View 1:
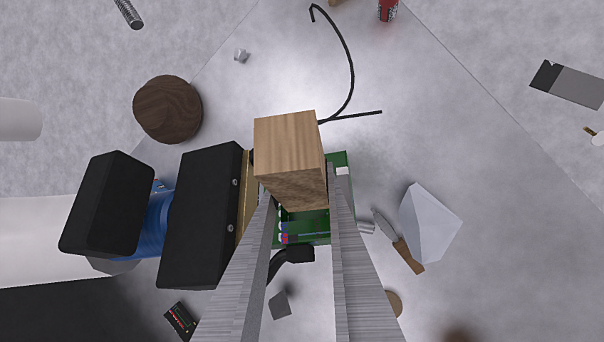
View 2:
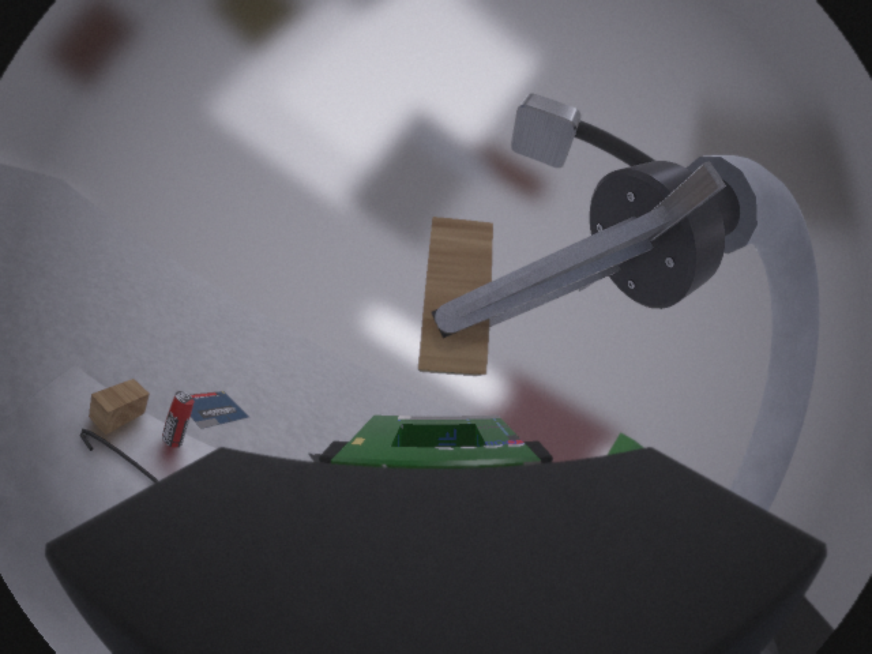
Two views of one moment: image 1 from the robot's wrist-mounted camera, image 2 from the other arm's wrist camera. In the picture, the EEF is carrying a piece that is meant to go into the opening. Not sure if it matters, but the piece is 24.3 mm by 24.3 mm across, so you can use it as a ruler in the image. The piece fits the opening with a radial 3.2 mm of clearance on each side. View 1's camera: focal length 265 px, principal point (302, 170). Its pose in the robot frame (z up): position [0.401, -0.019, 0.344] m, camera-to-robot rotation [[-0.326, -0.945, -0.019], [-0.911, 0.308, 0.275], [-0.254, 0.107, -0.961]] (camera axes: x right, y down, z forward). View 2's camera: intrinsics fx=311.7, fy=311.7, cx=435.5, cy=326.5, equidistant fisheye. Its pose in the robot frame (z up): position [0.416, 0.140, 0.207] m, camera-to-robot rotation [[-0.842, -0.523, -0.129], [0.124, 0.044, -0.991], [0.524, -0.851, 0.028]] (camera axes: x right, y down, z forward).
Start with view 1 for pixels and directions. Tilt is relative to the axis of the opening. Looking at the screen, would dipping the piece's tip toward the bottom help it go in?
Yes
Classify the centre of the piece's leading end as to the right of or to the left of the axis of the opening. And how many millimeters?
Right, 10 mm
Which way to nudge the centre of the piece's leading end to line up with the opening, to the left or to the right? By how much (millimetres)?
Left, 10 mm
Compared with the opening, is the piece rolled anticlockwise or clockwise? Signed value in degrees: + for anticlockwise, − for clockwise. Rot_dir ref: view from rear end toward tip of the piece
1
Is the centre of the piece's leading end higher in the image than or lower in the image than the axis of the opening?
Lower
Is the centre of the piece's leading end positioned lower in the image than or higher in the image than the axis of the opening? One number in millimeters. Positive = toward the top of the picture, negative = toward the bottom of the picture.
-4
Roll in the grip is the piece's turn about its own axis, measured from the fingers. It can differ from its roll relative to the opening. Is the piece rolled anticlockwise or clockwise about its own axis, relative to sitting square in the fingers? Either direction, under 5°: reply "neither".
neither
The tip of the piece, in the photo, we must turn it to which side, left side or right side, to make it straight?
right
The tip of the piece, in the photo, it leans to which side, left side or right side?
left
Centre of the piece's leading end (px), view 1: (308, 189)
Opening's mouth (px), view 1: (302, 197)
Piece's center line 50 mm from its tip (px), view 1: (290, 152)
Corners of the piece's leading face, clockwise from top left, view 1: (286, 172), (326, 167), (331, 208), (288, 212)
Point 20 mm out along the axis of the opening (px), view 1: (293, 186)
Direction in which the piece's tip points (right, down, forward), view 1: [0.17, 0.37, 0.92]
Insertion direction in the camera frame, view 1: [0.28, 0.43, 0.86]
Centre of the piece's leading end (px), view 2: (450, 373)
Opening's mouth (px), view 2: (438, 434)
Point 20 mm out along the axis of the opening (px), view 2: (438, 380)
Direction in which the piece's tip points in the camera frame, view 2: [-0.08, 0.98, -0.18]
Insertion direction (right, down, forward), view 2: [0.00, 1.00, -0.07]
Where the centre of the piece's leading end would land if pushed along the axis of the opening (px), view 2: (449, 427)
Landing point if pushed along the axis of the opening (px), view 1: (316, 202)
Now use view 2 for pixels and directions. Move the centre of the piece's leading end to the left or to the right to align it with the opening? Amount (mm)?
Left, 4 mm
